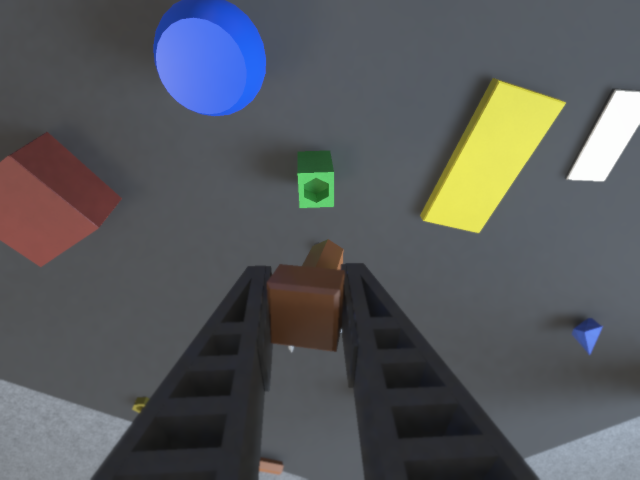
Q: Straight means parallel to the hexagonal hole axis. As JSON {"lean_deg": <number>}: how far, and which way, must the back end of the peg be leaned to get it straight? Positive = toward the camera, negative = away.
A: {"lean_deg": -17.6}
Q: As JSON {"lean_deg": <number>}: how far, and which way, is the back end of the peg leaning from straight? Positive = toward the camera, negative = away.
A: {"lean_deg": 17.6}
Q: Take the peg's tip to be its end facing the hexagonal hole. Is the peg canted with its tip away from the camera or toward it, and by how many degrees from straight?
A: Tip away from the camera, 17.6°
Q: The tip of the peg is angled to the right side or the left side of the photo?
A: It is angled to the right side.
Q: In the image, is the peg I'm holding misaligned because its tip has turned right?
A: Yes
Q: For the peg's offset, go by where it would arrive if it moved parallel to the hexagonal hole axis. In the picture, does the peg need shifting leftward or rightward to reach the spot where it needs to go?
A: It needs shifting leftward.
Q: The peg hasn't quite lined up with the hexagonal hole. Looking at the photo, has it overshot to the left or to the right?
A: It has overshot to the right.
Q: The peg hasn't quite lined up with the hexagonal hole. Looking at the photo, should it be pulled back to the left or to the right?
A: It should be pulled back to the left.
